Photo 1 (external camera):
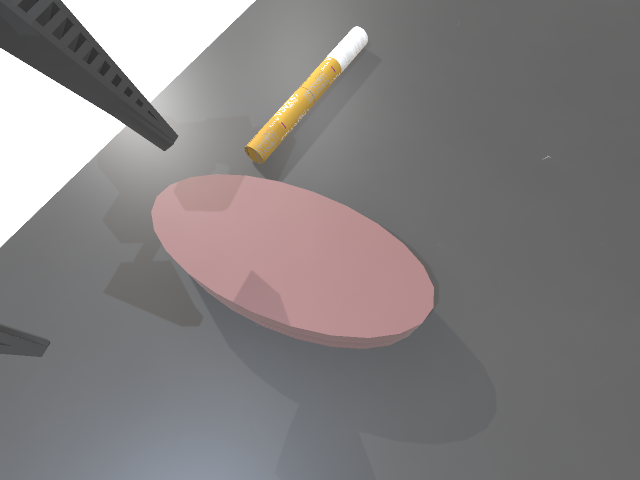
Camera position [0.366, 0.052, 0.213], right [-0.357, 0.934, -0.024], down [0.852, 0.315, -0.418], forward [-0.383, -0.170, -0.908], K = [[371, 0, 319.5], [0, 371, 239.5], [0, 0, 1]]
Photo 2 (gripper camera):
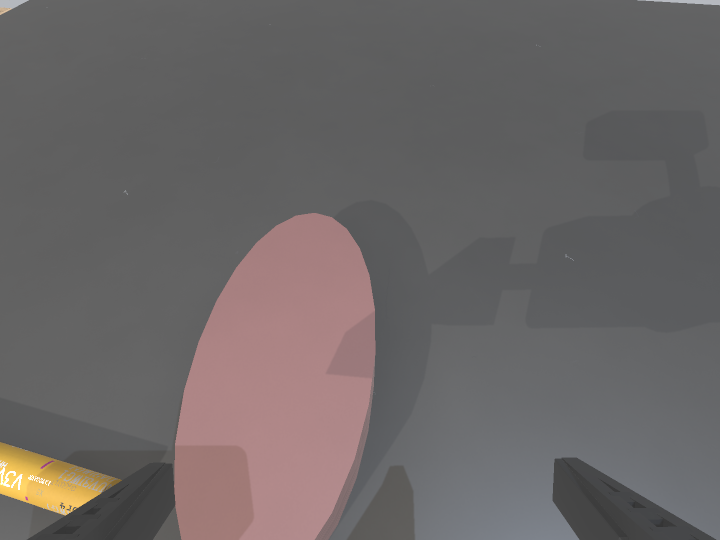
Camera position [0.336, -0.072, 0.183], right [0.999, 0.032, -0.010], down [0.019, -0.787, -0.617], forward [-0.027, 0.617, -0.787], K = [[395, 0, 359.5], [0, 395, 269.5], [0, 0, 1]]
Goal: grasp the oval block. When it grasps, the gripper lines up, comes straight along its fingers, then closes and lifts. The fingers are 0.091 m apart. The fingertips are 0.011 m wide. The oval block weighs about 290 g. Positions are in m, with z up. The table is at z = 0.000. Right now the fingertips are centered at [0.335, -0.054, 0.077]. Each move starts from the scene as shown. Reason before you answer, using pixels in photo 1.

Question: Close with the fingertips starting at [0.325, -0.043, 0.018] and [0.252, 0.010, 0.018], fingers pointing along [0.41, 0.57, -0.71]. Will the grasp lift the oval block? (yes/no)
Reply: Open fingertips: [196, 270] and [330, 193]
Their height above the table: 0.018 m
Way in: a finger hits the oval block at [159, 230].
Answer: no

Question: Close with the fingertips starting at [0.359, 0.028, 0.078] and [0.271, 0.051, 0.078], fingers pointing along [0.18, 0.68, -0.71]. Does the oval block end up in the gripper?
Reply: Open fingertips: [272, 364] and [404, 182]
Their height above the table: 0.078 m
Way in: clear.
Between the pads: nothing. They close 0.056 m to the side of it.
Answer: No

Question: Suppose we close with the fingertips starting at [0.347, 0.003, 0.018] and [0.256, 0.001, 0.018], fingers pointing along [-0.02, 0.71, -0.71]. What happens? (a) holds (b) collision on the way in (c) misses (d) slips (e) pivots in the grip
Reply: Open fingertips: [254, 335] and [314, 193]
Their height above the table: 0.018 m
Way in: clear.
The fingers overlap it by 0.029 m from their tips.
Width at the pads: 0.073 m
Once gripped, the pads press on it head-on.
Weight: about 290 g
Center of mass: [287, 259]
The pads can hold that.
Answer: a

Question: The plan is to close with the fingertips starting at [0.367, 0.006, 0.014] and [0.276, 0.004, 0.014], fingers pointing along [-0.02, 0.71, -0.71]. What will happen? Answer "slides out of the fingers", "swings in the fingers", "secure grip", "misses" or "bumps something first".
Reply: Open fingertips: [244, 377] and [307, 225]
Their height above the table: 0.014 m
Way in: a finger hits the oval block at [263, 189].
Answer: bumps something first

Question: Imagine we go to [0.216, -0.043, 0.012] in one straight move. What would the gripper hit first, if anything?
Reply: Path of the gripper's tip: [116, 233] to [276, 133]
Height above the table: 0.077 m to 0.012 m
After 0.081 m, a finger hits the oval block at [186, 238].
Answer: The oval block
